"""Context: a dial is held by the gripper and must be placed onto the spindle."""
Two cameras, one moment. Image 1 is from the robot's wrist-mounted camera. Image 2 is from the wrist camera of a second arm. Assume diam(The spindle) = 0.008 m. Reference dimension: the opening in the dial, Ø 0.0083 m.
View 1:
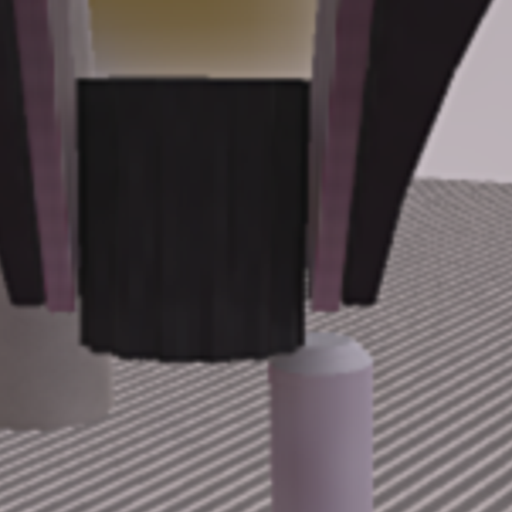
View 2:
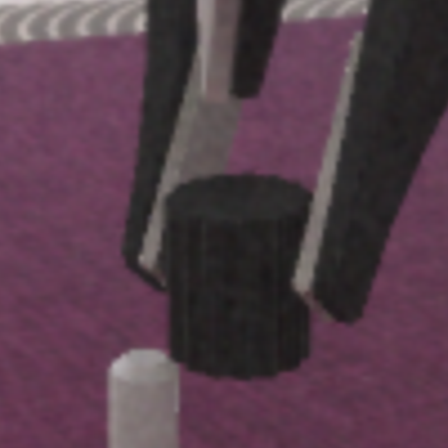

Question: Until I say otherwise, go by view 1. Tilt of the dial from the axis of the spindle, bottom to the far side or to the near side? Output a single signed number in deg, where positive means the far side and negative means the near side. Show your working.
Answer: If it were straight, the dial would be seen about 76° from end-on
It's seen about 80° from end-on
Its tail end leans 80 - 76 = 4° to the far side, so its bottom points to the near side
Final answer: -4
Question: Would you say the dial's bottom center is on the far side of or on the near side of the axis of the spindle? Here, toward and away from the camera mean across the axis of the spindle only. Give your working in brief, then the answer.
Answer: View 1: bottom at [192, 342], spindle at [320, 339]
View 2: bottom at [240, 348], spindle at [145, 356]
Let g be the gap along the axis, d the offset away from view 1's camera, and s the offset to the right in view 1
s ≈ -9.5 mm
In view 1 it looks -0.1 mm out along the axis: 0.97 g + 0.24 d + 0.01 s = -0.1
In view 2 it looks 1.2 mm out along the axis: 0.92 g - 0.36 d + 0.18 s = 1.2
Solving: g = 1.2 mm, d = -5.0 mm
Final answer: near side
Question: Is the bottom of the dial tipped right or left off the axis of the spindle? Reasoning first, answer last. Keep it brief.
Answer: Bottom at [192, 342]
10 mm back along its center line: [192, 203]
If it were straight, that would be at [187, 204]
The difference has a component of 4.9 px right
At about 14.13 px/mm, that's 4.9 / 14.13 = 0.3 mm
Its tail end leans asin(0.3 / 10) = 2° that way, so its bottom points left
Final answer: left
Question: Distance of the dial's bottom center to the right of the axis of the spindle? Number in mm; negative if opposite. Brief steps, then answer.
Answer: Bottom at [192, 342], spindle at [320, 339]
Gap along the axis ≈ 1.3 mm
Pushed straight on, it lands at [192, 360]
Its miss has a component of 128.2 px left
Scale that way ≈ 13.48 px/mm
Offset = 128.2 / 13.48 = 9.5 mm
Final answer: -9.5
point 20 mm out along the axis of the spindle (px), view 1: [319, 66]
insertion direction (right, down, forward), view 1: [0.03, 0.94, 0.34]
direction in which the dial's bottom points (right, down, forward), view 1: [0.00, 0.96, 0.28]
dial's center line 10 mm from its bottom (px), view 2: [239, 268]
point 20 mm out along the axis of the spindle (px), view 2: [150, 190]
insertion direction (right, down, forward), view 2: [-0.01, 0.94, 0.34]
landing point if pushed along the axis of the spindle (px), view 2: [239, 359]
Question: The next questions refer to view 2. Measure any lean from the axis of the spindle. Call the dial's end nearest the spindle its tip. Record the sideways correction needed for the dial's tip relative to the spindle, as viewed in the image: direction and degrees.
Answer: Left, 4°
